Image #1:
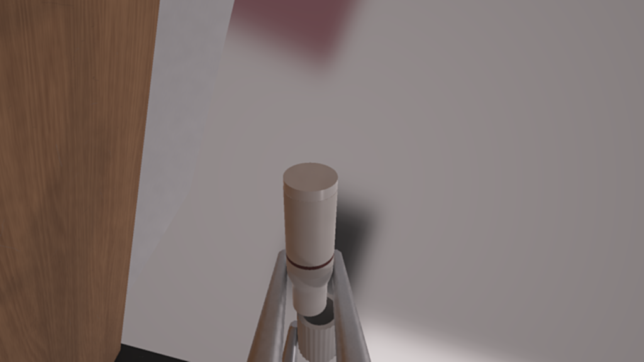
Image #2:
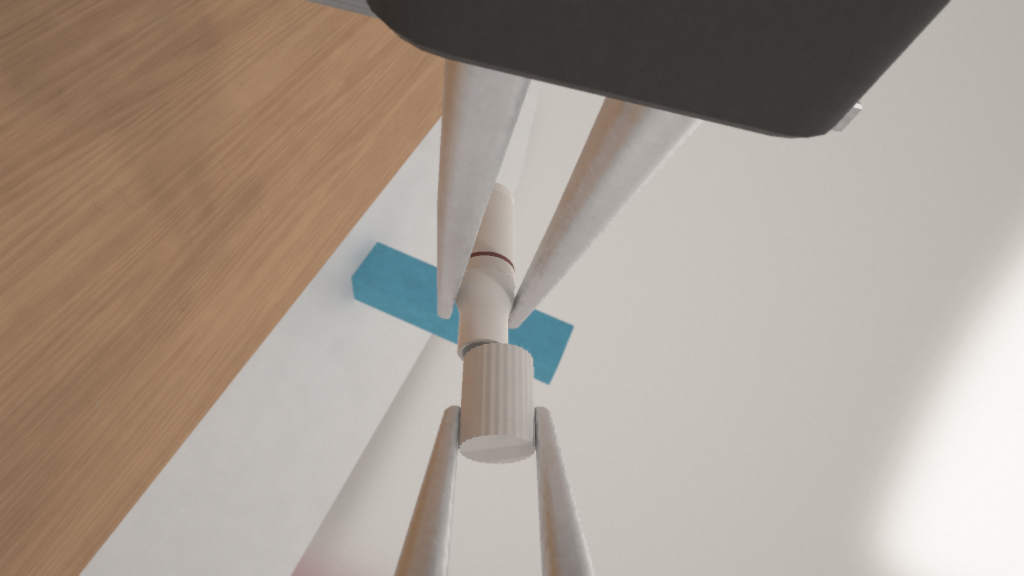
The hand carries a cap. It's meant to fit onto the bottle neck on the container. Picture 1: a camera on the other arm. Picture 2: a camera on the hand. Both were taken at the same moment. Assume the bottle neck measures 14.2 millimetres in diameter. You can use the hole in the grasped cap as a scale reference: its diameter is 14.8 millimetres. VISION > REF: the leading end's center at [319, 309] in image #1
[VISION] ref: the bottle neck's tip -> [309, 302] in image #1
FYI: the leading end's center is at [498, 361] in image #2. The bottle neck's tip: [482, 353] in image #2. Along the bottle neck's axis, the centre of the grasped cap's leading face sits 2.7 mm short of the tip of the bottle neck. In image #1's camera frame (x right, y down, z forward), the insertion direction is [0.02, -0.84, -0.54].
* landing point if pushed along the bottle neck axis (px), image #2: [498, 352]
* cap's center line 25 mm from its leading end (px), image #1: [318, 343]
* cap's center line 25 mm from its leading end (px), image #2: [497, 449]
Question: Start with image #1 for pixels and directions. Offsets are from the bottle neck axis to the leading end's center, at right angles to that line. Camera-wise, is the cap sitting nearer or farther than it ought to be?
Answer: nearer
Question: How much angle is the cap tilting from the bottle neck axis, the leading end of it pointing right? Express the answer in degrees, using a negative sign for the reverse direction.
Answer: -1
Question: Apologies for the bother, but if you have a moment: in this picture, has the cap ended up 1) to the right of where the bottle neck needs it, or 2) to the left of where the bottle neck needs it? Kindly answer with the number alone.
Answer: 1
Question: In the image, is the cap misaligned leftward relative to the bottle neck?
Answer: No
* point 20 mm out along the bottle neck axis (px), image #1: [309, 331]
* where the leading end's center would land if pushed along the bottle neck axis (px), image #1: [319, 305]
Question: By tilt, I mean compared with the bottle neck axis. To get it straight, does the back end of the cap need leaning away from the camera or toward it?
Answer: Toward the camera
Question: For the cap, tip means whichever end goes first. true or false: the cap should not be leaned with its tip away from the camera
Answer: false
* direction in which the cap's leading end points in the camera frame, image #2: [0.00, -0.80, 0.61]
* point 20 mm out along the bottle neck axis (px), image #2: [480, 420]
